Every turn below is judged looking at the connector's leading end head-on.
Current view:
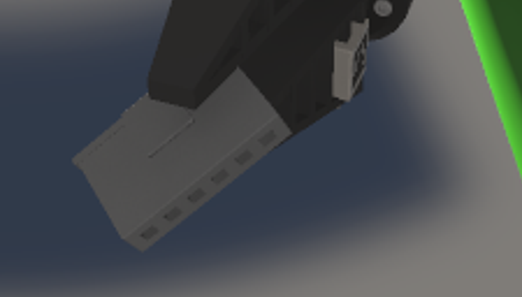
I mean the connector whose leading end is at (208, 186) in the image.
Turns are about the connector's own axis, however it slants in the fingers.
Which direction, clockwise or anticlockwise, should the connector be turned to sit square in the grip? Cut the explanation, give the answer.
Clockwise
